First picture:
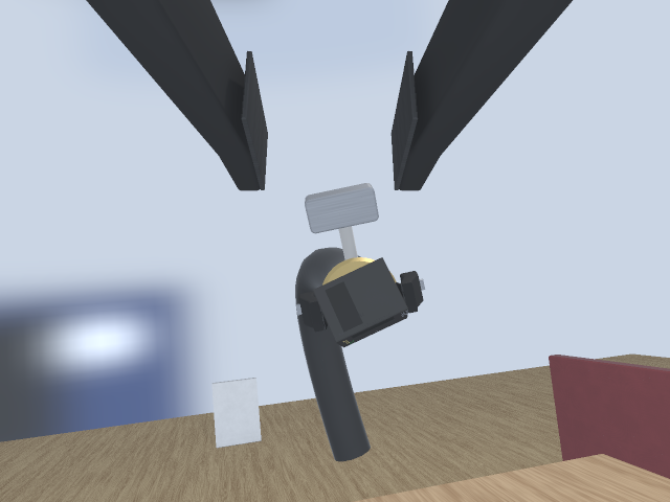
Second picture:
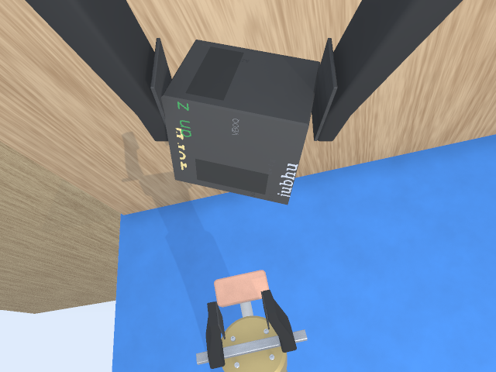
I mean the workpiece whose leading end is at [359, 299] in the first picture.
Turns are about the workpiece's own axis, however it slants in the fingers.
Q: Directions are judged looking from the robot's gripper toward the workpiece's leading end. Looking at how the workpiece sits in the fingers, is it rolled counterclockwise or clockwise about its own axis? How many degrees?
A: Clockwise, 13°
